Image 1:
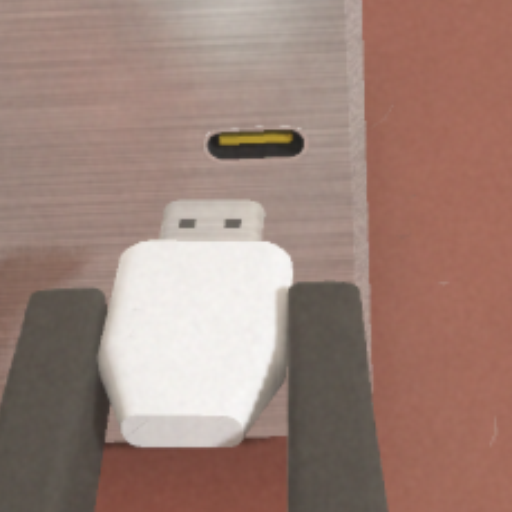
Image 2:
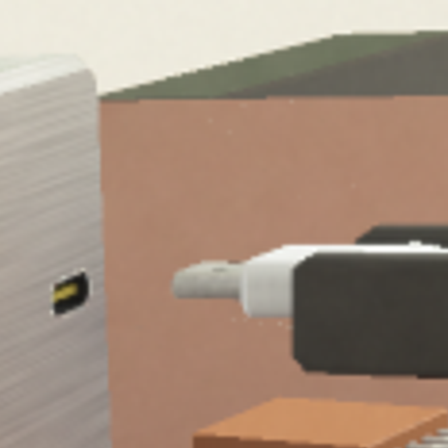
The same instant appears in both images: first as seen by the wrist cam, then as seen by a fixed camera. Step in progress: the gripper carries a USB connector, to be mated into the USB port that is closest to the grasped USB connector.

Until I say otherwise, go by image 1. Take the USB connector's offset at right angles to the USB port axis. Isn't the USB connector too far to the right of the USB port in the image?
No

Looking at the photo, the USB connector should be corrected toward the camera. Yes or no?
No

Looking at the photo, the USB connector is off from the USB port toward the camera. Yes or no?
Yes

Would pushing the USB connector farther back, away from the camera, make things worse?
No

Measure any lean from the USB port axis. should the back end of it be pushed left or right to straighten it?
right

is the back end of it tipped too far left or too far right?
left

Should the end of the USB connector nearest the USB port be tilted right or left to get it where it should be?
left
